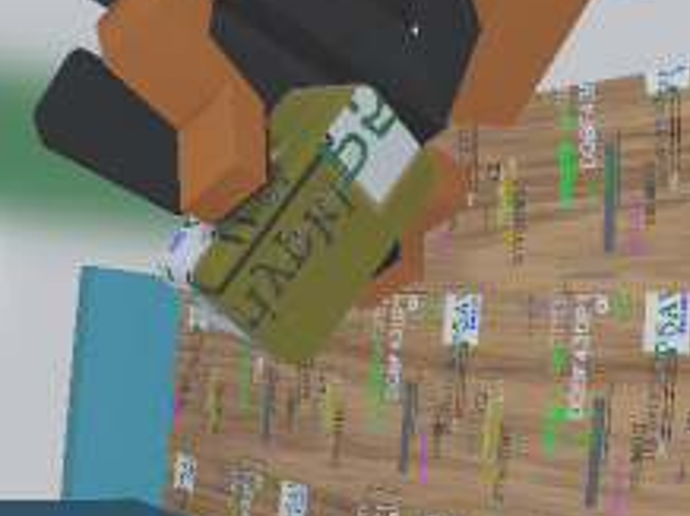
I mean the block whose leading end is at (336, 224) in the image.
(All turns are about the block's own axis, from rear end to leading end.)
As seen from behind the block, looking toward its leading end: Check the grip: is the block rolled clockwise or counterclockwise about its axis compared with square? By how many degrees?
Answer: counterclockwise, 15.0°
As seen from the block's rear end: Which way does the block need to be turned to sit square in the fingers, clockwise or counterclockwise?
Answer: clockwise
